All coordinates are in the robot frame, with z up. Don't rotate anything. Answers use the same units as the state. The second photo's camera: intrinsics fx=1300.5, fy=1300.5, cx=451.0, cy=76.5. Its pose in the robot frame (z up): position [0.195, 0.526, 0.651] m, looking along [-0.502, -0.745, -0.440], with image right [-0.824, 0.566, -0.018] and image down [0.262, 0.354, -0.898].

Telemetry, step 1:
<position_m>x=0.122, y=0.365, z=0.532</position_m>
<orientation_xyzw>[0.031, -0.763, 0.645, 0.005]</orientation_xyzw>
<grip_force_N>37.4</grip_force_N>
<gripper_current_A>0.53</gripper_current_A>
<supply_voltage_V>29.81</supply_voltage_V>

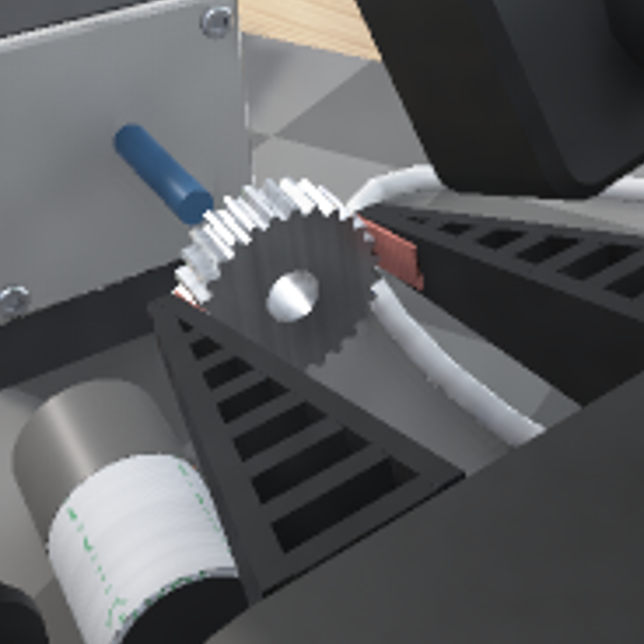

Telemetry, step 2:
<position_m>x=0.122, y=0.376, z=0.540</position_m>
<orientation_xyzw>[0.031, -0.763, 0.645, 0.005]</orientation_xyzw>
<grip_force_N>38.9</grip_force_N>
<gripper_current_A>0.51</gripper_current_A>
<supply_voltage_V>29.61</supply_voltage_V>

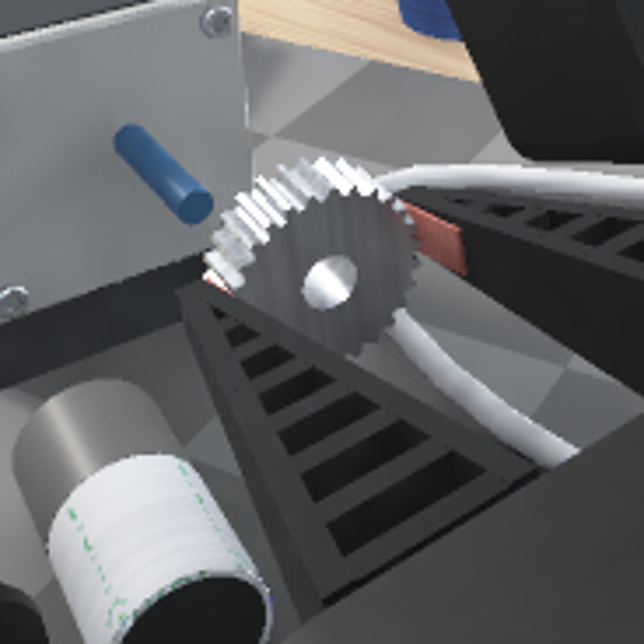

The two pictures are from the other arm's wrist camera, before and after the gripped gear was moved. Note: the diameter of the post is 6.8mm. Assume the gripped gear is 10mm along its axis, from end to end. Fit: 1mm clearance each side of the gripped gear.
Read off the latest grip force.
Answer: 38.9 N

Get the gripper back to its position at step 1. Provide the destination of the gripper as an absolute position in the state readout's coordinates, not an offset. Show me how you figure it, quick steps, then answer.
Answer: Now at x=0.122, y=0.376, z=0.540
Move by x=0.000, y=-0.011, z=-0.008
x: 0.122 + 0.000 = 0.122
y: 0.376 - 0.011 = 0.365
z: 0.540 - 0.008 = 0.532
Answer: x=0.122, y=0.365, z=0.532
